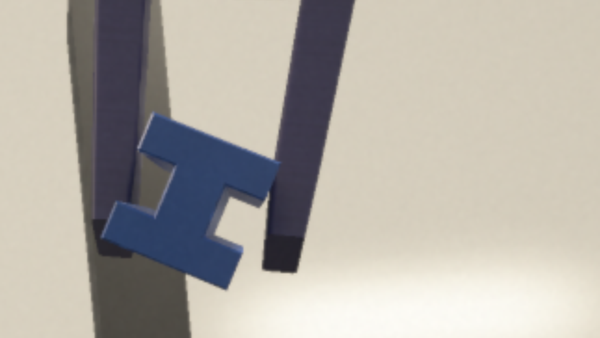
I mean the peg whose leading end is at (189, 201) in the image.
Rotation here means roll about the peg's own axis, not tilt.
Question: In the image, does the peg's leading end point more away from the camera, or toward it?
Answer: toward
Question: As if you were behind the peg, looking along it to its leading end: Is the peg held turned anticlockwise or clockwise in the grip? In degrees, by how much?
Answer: anticlockwise, 17 deg
